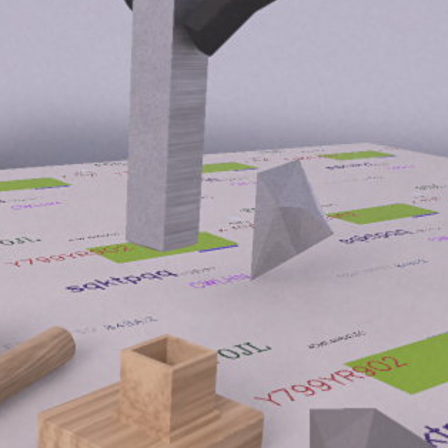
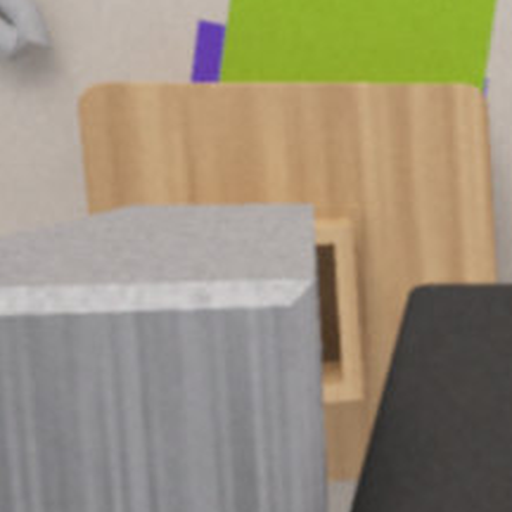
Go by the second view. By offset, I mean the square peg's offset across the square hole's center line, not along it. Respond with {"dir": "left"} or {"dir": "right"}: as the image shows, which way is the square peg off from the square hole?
{"dir": "left"}
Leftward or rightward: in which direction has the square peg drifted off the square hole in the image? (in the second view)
Leftward
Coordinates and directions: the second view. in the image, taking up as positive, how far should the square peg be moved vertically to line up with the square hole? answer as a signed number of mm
-9 mm
